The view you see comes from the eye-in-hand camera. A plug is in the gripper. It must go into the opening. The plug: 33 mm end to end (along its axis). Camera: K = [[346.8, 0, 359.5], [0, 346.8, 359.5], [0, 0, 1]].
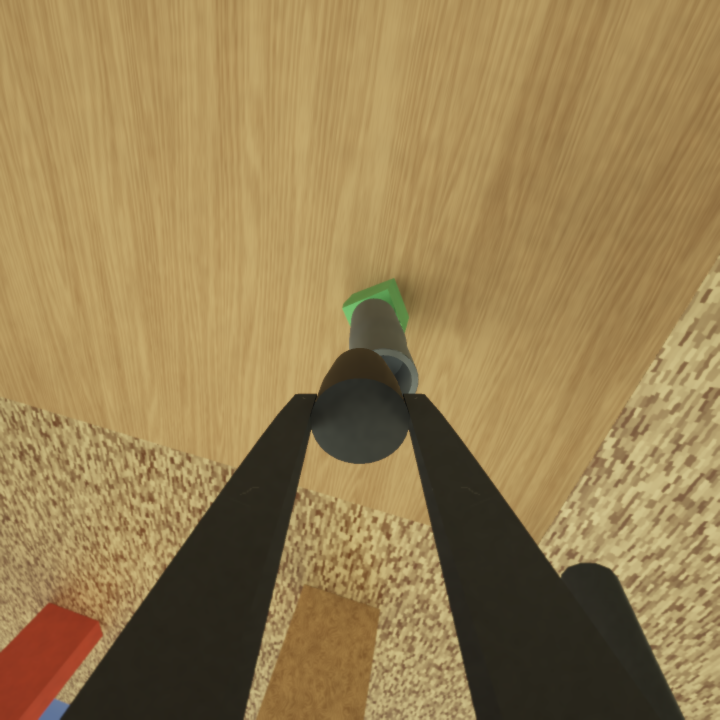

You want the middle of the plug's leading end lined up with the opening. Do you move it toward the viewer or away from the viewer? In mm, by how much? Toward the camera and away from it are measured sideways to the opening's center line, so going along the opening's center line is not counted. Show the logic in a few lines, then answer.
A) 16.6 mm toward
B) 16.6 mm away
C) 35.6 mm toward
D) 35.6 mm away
Leading end at (359, 375), opening at (383, 381)
Gap along the axis ≈ 29.8 mm
Pushed straight in, it lands at (359, 349)
Its miss has a component of 34.4 px toward the viewer
Scale that way ≈ 2.07 px/mm
Offset = 34.4 / 2.07 = 16.6 mm
Answer: B
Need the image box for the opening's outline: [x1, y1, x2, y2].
[355, 355, 411, 406]
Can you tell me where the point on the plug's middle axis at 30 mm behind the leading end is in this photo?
(359, 418)
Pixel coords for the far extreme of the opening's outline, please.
(385, 406)
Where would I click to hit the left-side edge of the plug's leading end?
(331, 377)
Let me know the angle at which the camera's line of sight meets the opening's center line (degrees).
24 degrees
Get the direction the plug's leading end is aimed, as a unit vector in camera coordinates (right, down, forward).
[0.00, -0.36, 0.93]
